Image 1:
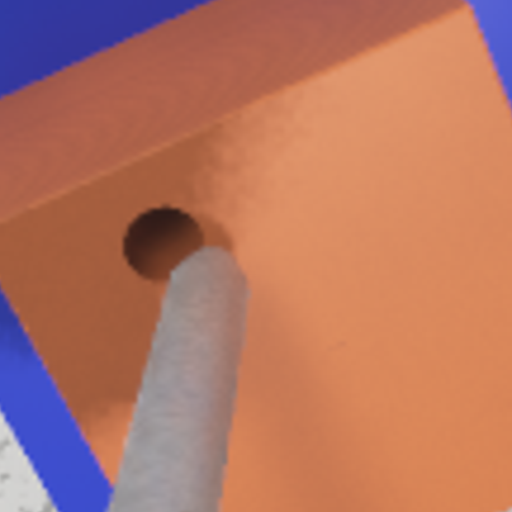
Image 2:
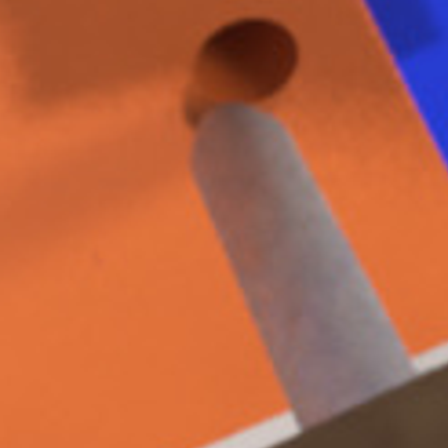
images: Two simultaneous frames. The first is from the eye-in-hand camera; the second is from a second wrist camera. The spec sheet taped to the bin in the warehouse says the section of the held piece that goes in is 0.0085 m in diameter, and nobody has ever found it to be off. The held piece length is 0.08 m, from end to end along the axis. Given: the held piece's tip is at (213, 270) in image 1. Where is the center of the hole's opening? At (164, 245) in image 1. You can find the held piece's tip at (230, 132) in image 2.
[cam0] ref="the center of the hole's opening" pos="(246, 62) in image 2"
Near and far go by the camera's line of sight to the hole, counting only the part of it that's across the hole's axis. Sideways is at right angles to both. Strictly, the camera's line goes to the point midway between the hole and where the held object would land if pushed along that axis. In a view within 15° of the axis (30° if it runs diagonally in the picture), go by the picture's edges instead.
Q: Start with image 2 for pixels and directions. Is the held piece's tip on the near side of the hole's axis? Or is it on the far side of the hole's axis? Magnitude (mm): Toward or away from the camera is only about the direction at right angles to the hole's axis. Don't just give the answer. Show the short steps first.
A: Image 2: leading end at (230, 132), hole at (246, 62)
Image 1: leading end at (213, 270), hole at (164, 245)
Let g be the gap along the axis, d the offset away from image 2's camera, and s the offset to the right in image 2
s ≈ -3.3 mm
In image 2 it looks 5.0 mm out along the axis: 0.58 g + 0.81 d + 0.01 s = 5.0
In image 1 it looks 4.7 mm across the axis (right is positive): 0.99 d - 0.16 s = 4.7
Solving: g = 2.8 mm, d = 4.2 mm
Answer: far side, 4.2 mm
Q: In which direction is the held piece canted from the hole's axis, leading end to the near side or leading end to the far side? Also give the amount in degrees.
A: far side, 11°
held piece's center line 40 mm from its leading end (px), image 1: (169, 487)
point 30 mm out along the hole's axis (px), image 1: (188, 383)
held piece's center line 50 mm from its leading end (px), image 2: (375, 438)
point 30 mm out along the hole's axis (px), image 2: (333, 280)
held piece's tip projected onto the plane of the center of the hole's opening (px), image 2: (223, 114)
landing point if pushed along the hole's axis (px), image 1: (210, 259)
